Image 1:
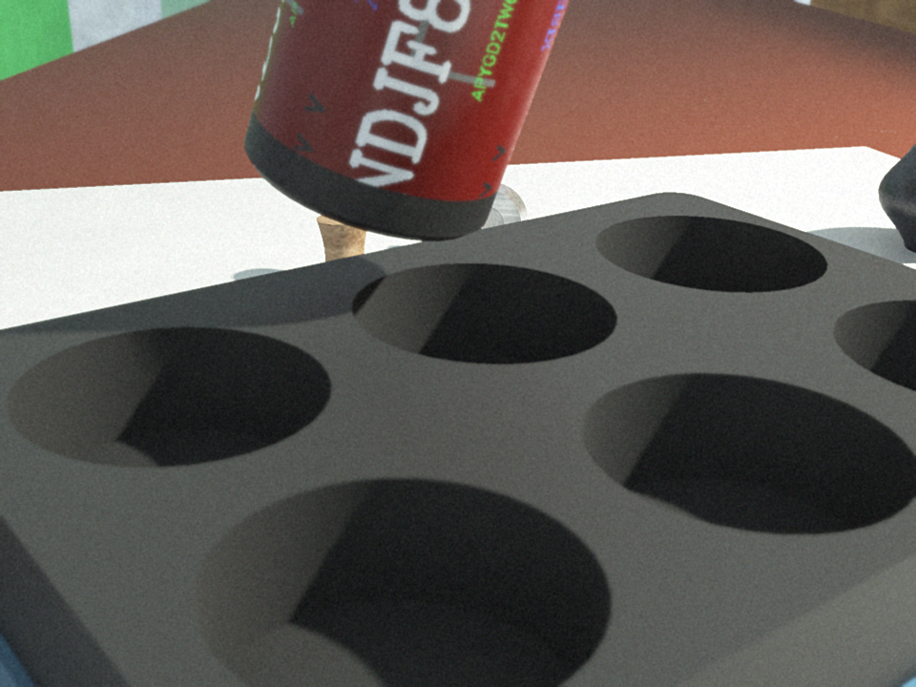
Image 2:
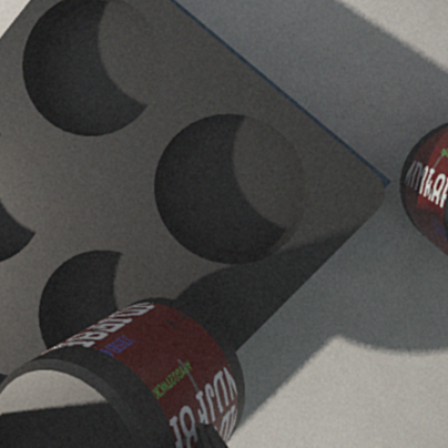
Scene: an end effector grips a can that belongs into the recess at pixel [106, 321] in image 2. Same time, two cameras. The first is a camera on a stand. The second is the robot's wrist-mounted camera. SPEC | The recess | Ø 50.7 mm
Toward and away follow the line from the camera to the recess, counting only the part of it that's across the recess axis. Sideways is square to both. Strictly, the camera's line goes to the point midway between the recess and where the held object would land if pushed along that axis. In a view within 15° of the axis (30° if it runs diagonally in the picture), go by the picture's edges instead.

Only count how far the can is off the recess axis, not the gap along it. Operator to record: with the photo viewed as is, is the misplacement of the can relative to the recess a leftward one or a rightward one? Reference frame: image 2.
Rightward

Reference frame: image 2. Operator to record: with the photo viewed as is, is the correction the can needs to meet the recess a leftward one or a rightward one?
Leftward

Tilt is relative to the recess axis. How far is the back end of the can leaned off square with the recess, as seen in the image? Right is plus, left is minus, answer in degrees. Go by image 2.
-14.8°

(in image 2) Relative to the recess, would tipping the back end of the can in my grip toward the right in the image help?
Yes

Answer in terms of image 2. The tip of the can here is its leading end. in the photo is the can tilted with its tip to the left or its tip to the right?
right

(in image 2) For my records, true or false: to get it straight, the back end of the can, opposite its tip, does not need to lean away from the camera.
True

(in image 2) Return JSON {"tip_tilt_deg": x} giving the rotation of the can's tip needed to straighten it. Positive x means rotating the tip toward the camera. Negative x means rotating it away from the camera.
{"tip_tilt_deg": -7.6}

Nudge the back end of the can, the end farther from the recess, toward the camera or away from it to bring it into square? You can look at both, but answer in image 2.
Toward the camera
